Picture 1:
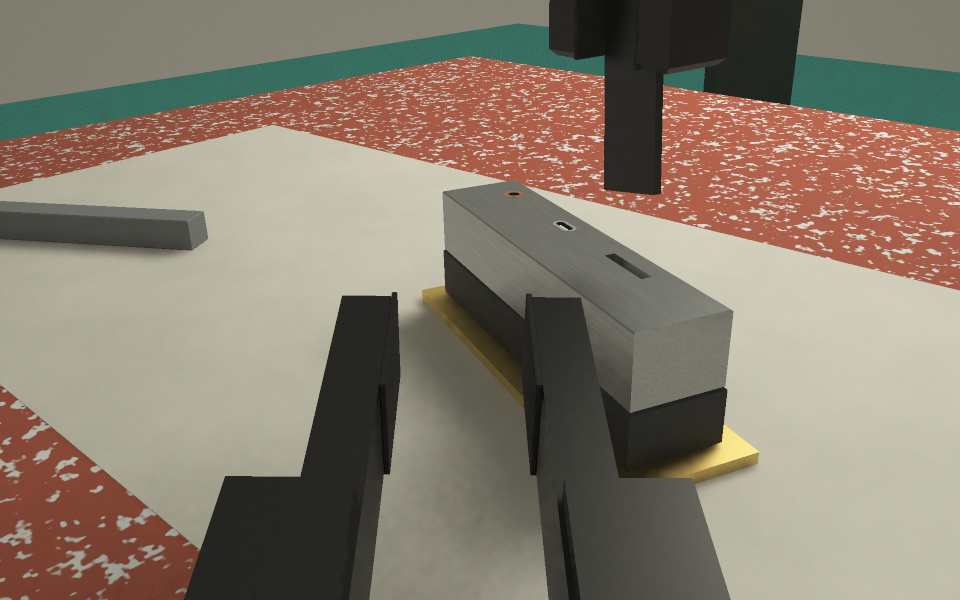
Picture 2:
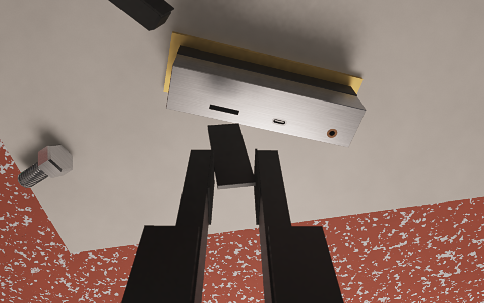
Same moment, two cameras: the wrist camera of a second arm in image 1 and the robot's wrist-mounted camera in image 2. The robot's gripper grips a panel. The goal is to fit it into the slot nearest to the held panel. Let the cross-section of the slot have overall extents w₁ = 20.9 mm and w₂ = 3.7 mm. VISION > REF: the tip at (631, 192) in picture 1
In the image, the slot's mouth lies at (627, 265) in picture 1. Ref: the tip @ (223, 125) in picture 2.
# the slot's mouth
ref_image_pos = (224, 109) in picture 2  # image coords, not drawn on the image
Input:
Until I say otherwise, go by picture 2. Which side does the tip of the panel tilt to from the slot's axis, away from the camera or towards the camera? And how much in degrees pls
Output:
6° towards
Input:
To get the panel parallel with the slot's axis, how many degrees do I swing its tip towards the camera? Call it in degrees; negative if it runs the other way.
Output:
-6
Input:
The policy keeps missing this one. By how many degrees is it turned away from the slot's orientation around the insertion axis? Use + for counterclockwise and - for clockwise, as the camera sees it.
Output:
13°
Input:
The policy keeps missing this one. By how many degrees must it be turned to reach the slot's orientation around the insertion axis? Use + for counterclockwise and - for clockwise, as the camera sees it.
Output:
-13°
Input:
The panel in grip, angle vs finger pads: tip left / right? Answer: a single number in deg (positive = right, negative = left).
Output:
-9
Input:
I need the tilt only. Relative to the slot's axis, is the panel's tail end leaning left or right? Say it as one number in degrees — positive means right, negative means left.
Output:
10
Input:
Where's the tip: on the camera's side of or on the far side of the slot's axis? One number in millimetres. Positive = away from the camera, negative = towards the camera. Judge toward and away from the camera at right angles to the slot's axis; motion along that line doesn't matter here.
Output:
0
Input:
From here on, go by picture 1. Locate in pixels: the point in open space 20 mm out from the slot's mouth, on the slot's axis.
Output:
(630, 203)
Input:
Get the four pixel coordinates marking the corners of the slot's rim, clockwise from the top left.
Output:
(604, 255), (614, 253), (652, 276), (641, 279)
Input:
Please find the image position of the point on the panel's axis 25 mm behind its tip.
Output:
(632, 105)
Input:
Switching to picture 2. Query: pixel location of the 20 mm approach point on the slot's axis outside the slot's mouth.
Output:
(223, 123)
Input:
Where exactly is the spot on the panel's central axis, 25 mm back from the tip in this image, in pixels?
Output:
(228, 150)
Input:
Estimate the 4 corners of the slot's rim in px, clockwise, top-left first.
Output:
(209, 104), (239, 110), (238, 115), (208, 108)
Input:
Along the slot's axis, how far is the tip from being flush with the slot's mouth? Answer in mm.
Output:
23 mm
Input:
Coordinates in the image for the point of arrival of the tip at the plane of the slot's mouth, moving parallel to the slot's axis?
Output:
(224, 109)
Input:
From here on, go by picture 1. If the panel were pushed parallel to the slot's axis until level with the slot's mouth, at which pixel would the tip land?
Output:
(627, 265)
